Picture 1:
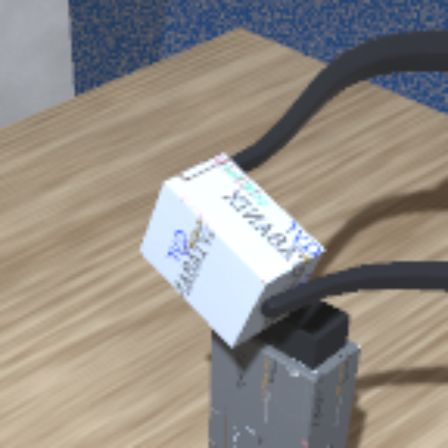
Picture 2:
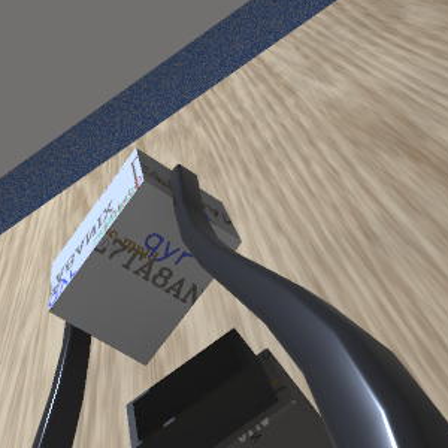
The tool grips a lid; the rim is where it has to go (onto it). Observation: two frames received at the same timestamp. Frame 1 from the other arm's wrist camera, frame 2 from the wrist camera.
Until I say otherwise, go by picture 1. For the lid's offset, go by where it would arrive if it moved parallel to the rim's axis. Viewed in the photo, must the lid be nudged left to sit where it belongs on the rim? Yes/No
No
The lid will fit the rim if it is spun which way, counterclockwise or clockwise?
counterclockwise
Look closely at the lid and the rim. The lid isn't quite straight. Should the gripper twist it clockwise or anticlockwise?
anticlockwise
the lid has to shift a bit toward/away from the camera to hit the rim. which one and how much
away, 7 mm
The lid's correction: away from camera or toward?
Away from the camera.
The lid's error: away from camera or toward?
Toward the camera.
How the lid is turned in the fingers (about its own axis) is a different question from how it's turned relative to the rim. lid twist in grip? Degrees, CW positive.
-7°
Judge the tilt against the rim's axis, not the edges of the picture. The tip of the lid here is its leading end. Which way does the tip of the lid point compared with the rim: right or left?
Left
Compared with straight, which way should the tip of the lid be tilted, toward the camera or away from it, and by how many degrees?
Toward the camera, 11°
